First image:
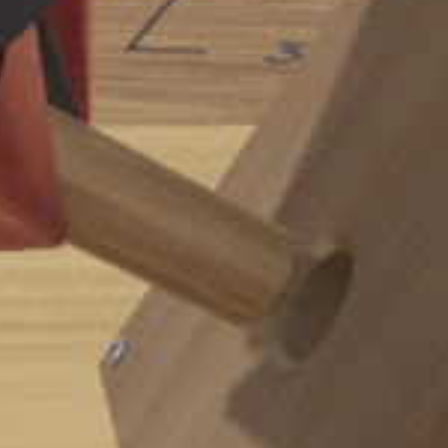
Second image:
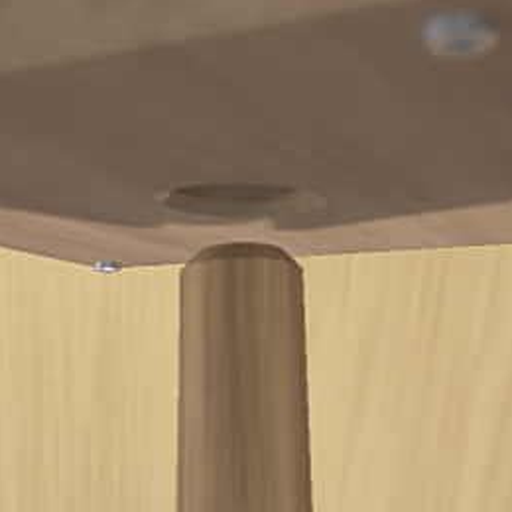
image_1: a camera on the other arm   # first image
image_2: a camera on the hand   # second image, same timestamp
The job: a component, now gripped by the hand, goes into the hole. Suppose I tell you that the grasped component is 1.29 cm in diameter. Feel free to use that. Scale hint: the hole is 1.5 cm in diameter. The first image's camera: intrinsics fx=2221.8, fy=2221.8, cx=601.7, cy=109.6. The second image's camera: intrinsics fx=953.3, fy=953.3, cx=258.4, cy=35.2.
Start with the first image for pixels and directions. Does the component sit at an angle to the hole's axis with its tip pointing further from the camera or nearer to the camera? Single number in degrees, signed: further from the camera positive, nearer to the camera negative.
4
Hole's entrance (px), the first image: [309, 301]
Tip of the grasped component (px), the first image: [273, 283]
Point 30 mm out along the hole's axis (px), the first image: [93, 196]
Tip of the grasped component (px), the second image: [241, 251]
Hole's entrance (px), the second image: [242, 202]
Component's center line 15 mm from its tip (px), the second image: [243, 404]
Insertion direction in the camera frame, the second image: [0.02, -0.93, 0.37]
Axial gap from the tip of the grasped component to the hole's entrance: 5 mm
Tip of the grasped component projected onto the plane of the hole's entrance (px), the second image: [242, 202]
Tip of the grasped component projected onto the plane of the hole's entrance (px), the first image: [309, 301]
